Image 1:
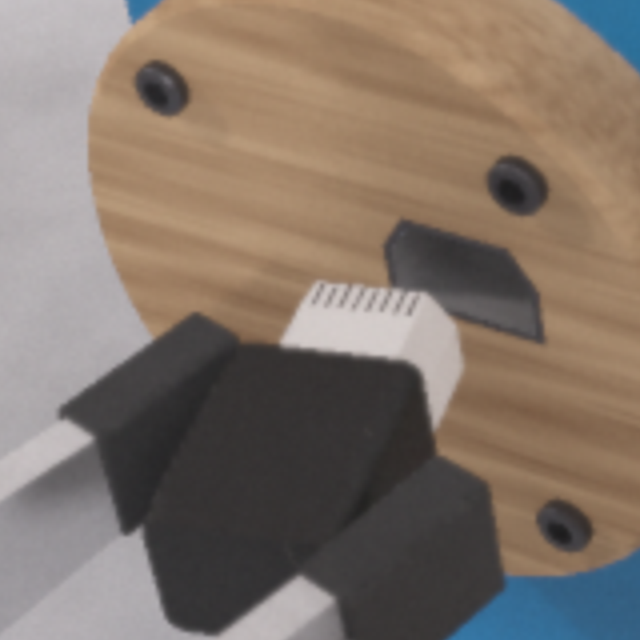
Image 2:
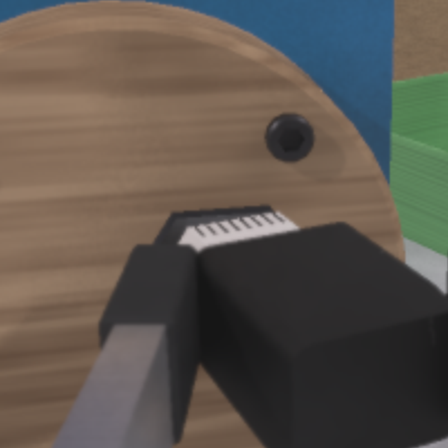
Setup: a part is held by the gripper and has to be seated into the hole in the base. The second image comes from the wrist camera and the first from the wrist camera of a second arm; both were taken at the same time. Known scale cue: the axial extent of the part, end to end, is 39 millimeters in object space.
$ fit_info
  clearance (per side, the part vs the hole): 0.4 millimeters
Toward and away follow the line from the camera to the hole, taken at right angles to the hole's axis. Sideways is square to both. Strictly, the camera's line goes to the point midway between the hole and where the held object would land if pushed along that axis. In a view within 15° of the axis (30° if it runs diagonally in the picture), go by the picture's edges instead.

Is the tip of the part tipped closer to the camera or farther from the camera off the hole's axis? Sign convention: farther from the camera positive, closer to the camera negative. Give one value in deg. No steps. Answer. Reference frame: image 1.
9
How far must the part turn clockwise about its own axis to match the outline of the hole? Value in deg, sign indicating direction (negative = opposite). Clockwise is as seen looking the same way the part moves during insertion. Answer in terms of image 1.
0
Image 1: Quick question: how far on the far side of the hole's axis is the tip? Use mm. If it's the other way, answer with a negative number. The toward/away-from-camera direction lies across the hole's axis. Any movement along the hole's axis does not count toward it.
-4.4
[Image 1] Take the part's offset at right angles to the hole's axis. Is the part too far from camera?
No
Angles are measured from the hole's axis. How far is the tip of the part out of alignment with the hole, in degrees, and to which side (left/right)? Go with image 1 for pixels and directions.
11 degrees, left
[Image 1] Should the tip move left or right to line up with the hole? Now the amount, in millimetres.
Right, 3.5 mm
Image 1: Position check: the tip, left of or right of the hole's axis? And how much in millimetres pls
Left, 3.5 mm
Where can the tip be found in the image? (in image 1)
[379, 322]
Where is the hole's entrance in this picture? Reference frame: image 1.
[460, 278]
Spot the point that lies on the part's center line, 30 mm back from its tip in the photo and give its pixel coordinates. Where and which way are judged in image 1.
[279, 523]
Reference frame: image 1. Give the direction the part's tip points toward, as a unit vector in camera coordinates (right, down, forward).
[0.29, -0.56, 0.78]
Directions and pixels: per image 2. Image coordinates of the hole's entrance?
[222, 249]
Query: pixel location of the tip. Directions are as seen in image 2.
[234, 254]
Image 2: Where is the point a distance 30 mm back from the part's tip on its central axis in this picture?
[340, 355]
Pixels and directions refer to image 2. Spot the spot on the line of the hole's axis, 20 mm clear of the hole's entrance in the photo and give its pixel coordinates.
[241, 308]
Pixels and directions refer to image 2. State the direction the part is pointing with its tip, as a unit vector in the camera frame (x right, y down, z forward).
[-0.45, -0.34, 0.83]
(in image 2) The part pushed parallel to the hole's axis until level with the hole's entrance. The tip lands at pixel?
[220, 214]
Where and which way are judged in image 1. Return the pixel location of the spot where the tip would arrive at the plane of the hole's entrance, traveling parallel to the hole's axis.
[454, 239]
